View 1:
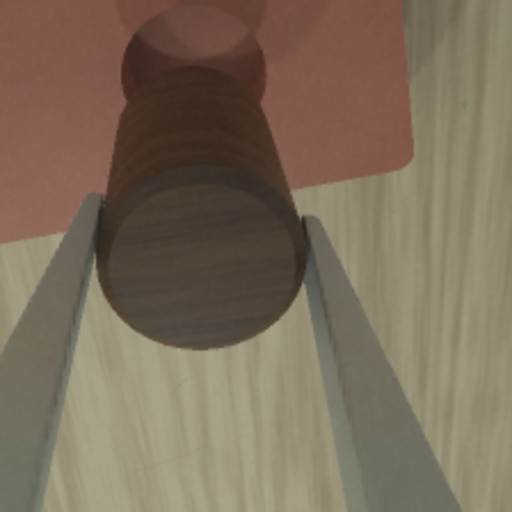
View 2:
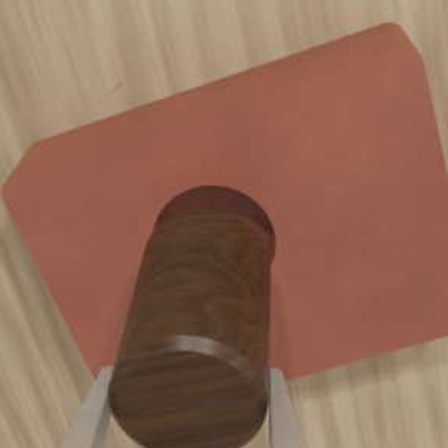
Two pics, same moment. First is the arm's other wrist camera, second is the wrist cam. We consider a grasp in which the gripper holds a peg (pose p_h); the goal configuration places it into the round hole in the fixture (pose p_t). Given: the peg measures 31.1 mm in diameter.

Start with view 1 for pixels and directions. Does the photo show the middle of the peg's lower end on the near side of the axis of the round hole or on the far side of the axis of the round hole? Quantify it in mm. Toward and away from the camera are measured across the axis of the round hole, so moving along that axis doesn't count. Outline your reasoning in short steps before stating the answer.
View 1: tip at (192,137), round hole at (193,77)
View 2: tip at (207,263), round hole at (213,245)
Let g be the gap along the axis, d the offset away from view 1's camera, and s the offset to the right in view 1
s ≈ 0.1 mm
In view 1 it looks 12.1 mm out along the axis: 0.35 g + 0.94 d = 12.1
In view 2 it looks 4.6 mm out along the axis: 0.4 g - 0.9 d + 0.18 s = 4.6
Solving: g = 22.0 mm, d = 4.7 mm
Final answer: 4.7 mm to the far side
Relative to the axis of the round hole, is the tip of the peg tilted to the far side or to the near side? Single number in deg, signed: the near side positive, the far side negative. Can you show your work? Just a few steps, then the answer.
If it were straight, the peg would be seen about 24° from end-on
It's seen about 20° from end-on
Its tail end leans 24 - 20 = 4° to the near side, so its tip points to the far side
Final answer: -4
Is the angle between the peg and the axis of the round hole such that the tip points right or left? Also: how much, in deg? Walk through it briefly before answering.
Tip at (192,137)
50 mm back along its center line: (201,250)
If it were straight, that would be at (189,272)
The difference has a component of 10.8 px right
At about 6.57 px/mm, that's 10.8 / 6.57 = 1.6 mm
Its tail end leans asin(1.6 / 50) = 2° that way, so its tip points left
Final answer: 2 deg left
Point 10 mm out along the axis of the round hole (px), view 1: (193,94)
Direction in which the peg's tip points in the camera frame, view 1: [-0.03, -0.45, 0.89]
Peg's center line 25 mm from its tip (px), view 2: (199,320)
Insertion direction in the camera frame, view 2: [-0.01, -0.55, 0.83]
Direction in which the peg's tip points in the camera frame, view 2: [0.02, -0.62, 0.79]
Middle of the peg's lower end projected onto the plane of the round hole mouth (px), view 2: (211,228)
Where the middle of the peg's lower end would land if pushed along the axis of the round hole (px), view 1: (193,97)
